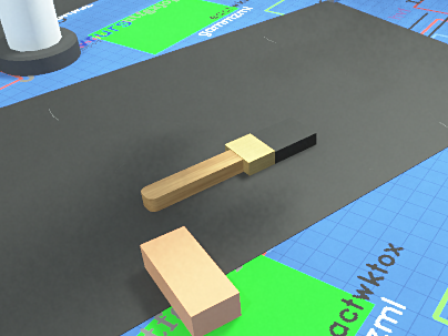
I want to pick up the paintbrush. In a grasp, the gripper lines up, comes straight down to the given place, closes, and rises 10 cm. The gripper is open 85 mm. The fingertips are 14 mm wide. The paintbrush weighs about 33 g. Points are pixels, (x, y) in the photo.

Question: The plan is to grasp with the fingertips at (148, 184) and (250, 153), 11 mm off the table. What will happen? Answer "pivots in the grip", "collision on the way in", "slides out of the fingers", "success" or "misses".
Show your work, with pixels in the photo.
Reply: Way in: a finger hits the paintbrush at (253, 156).
Answer: collision on the way in
